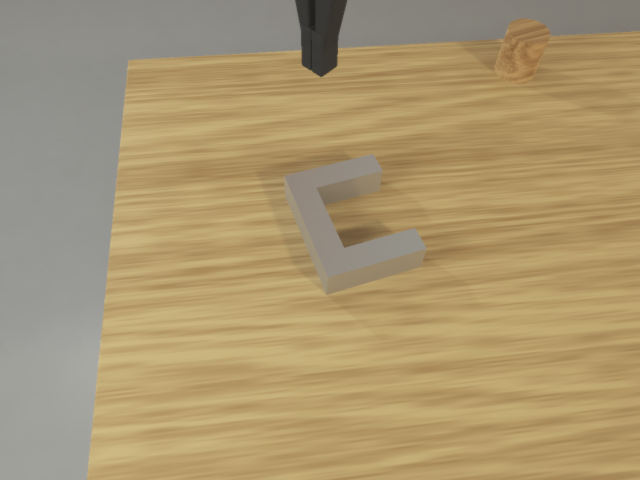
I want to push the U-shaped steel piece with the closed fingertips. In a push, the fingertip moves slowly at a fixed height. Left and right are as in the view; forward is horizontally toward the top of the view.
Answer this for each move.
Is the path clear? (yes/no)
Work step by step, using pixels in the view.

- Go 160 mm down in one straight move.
Path of the gripper's tip: [319, 65] to [313, 226]
Height above the table: 181 mm to 21 mm
After 154 mm, a finger hits the U-shaped steel piece at [314, 232].
Answer: no
